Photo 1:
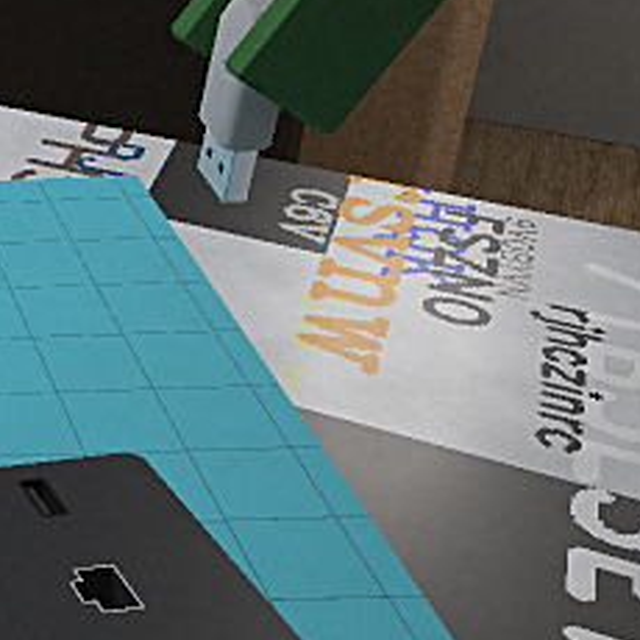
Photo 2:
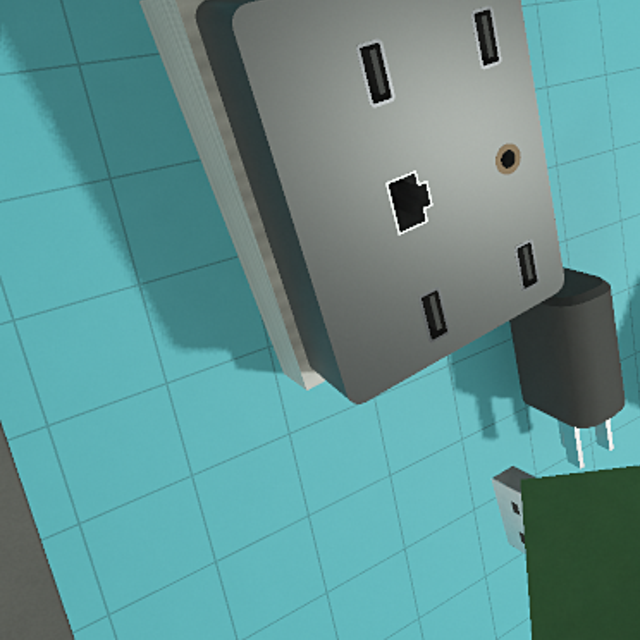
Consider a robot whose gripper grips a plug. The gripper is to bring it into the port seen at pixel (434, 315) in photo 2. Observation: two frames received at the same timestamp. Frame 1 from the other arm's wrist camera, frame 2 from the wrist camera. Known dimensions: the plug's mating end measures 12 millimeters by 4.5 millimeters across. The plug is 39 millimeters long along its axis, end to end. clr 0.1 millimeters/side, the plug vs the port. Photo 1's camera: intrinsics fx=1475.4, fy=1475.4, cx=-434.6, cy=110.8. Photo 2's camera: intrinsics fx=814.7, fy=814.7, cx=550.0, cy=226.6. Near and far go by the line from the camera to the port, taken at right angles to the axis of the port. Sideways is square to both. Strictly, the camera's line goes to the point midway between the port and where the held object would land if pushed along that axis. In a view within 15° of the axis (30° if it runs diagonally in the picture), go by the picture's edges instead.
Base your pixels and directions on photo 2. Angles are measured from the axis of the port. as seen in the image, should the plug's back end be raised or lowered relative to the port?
it should be lowered.
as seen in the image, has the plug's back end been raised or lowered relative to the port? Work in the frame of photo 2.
it's been raised.
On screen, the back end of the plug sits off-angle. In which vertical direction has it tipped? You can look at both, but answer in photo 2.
Up
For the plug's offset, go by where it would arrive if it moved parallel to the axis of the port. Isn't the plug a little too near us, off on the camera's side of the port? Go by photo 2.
Yes
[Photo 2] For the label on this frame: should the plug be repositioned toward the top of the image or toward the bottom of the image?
Top
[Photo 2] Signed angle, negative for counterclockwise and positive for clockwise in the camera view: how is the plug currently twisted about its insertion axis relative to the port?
4.6°
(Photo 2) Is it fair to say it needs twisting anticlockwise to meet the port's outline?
Yes
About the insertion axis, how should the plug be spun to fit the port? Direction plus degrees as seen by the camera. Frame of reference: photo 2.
CCW 4.6°
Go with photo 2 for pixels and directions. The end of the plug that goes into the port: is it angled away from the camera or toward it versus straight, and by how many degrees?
Away from the camera, 10.8°
